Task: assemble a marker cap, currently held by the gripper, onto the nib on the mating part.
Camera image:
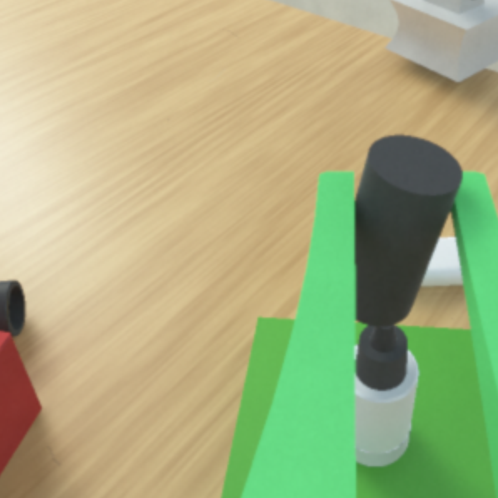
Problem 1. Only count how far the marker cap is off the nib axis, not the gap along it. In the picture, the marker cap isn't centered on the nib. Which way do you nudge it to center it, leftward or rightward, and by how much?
Rightward, 3.4 mm
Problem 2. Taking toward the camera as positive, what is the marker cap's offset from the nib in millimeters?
2.9 mm
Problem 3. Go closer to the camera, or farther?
Farther.
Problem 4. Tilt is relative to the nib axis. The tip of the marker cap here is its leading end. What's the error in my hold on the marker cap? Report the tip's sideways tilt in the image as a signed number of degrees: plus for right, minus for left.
-10°
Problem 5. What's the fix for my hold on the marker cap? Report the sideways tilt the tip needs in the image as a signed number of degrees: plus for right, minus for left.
10°
